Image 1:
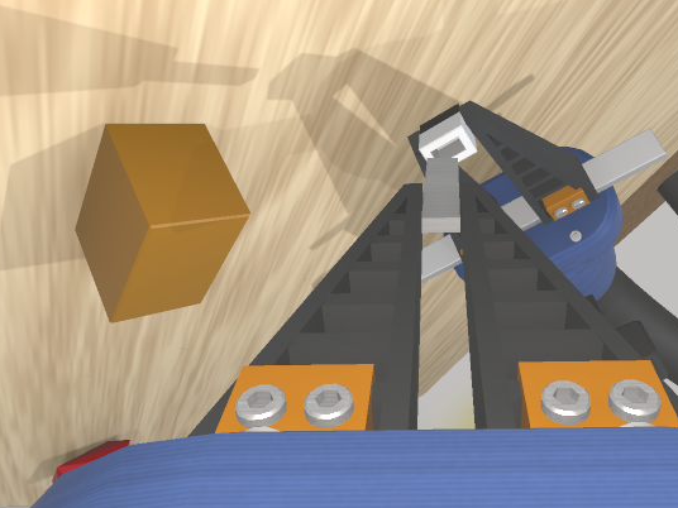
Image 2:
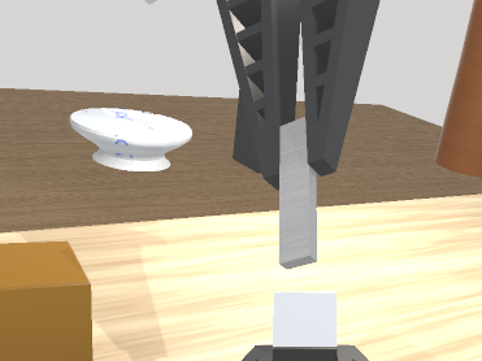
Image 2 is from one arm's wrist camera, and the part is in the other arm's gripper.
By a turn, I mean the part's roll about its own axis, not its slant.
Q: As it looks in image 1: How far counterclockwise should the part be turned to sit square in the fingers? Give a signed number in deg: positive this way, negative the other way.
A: 0
